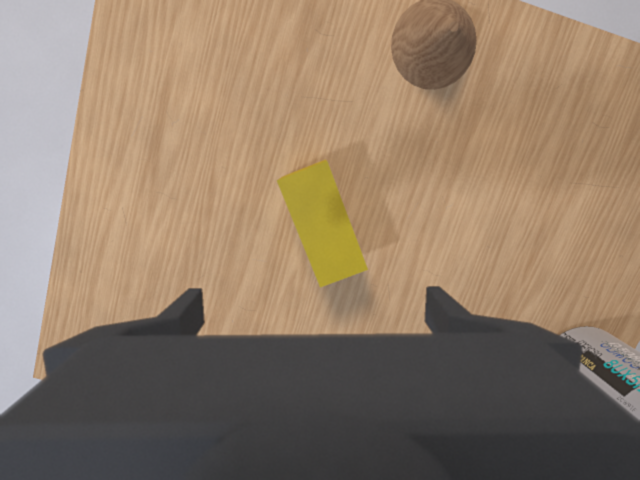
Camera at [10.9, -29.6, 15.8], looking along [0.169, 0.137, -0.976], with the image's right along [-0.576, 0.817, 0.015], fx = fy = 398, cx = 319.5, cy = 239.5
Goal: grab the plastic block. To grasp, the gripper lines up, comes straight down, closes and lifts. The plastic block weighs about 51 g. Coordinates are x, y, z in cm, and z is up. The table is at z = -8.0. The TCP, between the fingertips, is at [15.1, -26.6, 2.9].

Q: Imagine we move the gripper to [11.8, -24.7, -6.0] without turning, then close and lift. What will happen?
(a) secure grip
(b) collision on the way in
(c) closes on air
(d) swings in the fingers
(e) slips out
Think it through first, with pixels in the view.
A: Open fingertips: [309, 216] and [446, 216]
Their height above the table: 2.0 cm
Way in: a finger hits the plastic block at [307, 233].
Answer: b

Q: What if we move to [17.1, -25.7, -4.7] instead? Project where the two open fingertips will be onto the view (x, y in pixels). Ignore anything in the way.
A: [236, 289] and [377, 288]

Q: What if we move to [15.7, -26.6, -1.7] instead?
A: [224, 278] and [390, 277]

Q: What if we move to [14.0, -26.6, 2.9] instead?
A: [221, 280] and [445, 279]

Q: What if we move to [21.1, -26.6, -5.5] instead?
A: [188, 330] and [321, 329]

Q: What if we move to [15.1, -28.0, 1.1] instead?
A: [184, 268] and [383, 267]

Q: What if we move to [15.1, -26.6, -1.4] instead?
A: [229, 269] and [398, 268]

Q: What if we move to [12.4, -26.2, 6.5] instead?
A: [235, 284] and [545, 282]

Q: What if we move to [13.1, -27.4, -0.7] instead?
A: [236, 225] and [417, 224]
